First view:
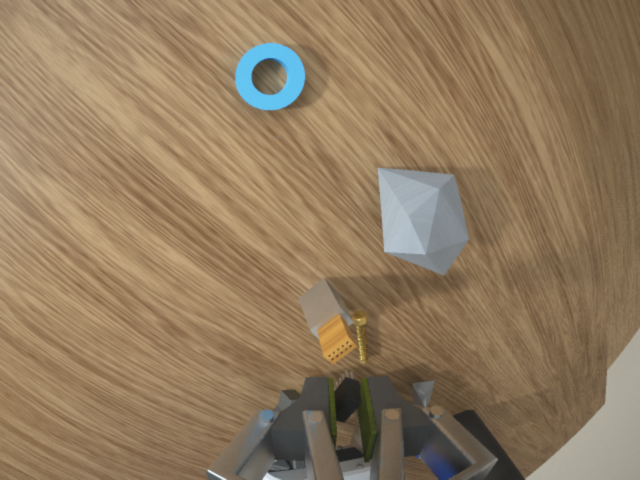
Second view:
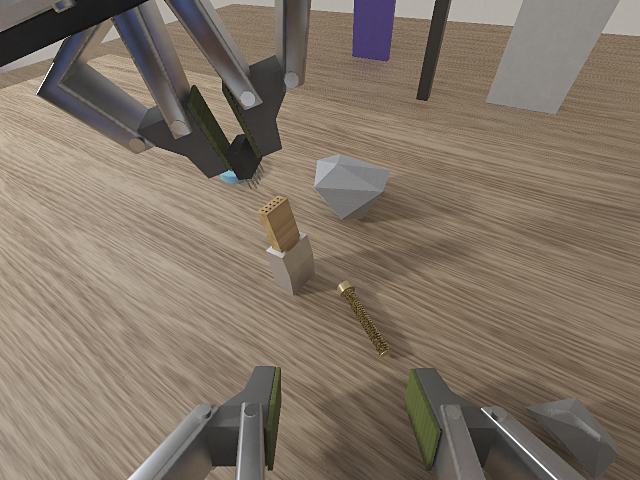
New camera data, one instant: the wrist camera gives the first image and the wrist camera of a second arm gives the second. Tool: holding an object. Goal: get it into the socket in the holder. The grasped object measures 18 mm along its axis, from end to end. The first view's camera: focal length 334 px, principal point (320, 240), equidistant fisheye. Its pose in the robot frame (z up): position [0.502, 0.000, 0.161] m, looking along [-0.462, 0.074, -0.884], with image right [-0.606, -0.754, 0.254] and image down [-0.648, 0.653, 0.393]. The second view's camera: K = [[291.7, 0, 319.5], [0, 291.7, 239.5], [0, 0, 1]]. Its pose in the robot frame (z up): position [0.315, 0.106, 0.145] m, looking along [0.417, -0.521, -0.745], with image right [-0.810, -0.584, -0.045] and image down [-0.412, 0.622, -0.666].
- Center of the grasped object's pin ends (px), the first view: (342, 379)
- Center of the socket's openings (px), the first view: (340, 351)
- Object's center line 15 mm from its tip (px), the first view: (345, 405)
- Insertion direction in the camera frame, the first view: [-0.13, -0.24, 0.96]
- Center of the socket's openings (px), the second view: (272, 204)
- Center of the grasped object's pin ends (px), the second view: (257, 180)
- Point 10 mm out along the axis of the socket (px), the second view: (265, 186)
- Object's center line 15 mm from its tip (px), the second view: (240, 150)
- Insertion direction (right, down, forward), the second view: [0.21, 0.74, 0.64]
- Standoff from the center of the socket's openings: 16 mm
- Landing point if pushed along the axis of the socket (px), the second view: (269, 210)
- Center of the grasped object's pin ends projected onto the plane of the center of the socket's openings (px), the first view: (336, 358)
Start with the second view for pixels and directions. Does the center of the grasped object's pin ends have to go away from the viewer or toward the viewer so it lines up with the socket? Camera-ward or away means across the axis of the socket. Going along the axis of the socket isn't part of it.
Away
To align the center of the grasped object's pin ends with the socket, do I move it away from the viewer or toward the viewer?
Away
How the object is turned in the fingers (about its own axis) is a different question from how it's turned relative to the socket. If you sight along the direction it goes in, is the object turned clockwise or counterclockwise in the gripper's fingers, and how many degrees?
Clockwise, 25 degrees
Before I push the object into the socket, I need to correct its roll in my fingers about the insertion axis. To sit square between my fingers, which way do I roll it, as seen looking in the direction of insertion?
Counterclockwise
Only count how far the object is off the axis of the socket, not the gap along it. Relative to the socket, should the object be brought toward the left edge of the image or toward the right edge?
It should be brought toward the right edge.
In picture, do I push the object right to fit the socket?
Yes
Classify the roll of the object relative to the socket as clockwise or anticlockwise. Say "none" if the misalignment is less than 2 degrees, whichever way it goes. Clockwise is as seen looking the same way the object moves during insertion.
Anticlockwise
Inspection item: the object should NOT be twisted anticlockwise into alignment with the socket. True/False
True
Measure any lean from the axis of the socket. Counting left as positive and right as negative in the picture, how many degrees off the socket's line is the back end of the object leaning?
7°
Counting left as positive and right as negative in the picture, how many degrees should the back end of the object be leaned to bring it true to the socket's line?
-7°
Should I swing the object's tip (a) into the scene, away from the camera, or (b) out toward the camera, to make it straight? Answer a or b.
b
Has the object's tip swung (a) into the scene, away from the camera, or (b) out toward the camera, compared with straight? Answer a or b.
a
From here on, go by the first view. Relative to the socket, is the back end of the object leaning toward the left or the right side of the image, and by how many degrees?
Toward the left side, 8 degrees
